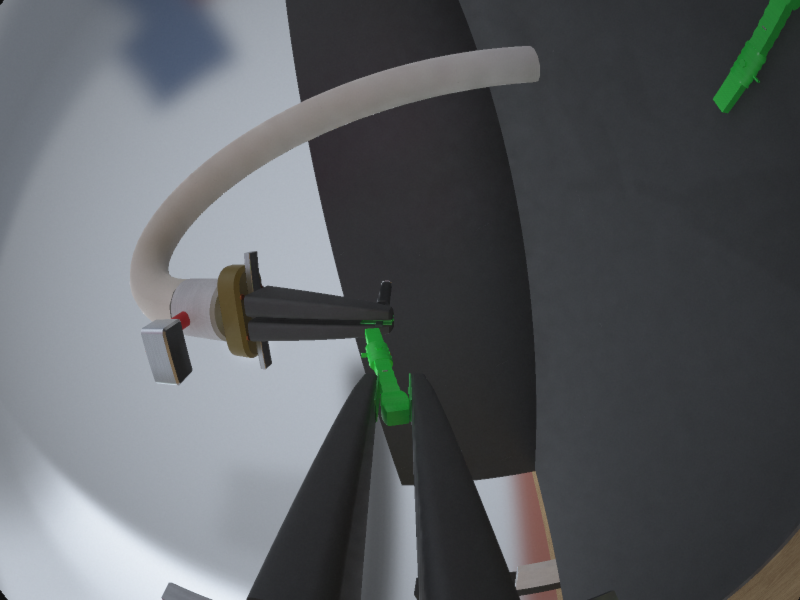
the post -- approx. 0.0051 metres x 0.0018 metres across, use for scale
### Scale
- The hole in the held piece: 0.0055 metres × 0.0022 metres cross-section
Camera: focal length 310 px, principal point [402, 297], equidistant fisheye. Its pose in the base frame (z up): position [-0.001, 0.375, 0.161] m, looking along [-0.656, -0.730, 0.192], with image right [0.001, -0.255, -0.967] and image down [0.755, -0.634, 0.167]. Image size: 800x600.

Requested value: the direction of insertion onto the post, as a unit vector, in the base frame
[-0.84, -0.53, 0.14]
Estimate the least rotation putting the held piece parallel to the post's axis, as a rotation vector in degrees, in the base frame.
[6, -9, 4]
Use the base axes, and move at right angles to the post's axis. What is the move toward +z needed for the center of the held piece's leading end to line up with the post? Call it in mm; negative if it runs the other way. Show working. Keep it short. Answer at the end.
Move to the right ≈ 3.4 mm, along [0.12, -0.43, -0.89]
Move further from the camera ≈ -1.5 mm, along [0.54, -0.73, 0.42]
z: 3.4 × -0.89 + -1.5 × 0.42 = -3.7 mm
Final answer: -3.7
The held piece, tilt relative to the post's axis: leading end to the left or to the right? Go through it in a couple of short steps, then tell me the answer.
Leading end at [372, 332]
50 mm back along its center line: [383, 371]
If it were straight, that would be at [363, 369]
The difference has a component of 20.2 px to the right
At about 1.99 px/mm, that's 20.2 / 1.99 = 10.2 mm
Its tail end leans asin(10.2 / 50) = 12° that way, so its leading end points to the left
Final answer: Left
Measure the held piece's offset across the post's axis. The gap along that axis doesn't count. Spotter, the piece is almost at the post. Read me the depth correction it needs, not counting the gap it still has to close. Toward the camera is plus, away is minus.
+1.5 mm
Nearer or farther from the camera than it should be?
farther
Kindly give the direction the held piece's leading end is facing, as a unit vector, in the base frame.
[-0.83, -0.44, 0.33]
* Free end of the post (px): [378, 325]
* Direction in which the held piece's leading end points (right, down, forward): [-0.21, -0.29, 0.93]
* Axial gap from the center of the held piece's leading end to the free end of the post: 10.2 mm
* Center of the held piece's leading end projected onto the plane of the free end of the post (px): [373, 326]
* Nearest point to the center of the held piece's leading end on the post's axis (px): [377, 331]
